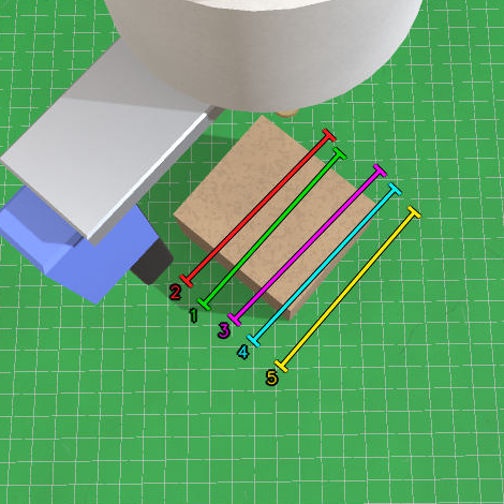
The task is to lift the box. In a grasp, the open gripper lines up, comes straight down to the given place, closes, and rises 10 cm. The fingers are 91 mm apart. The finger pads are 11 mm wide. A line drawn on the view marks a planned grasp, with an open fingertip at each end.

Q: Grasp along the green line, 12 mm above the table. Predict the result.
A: It's held firmly, and lifts cleanly.
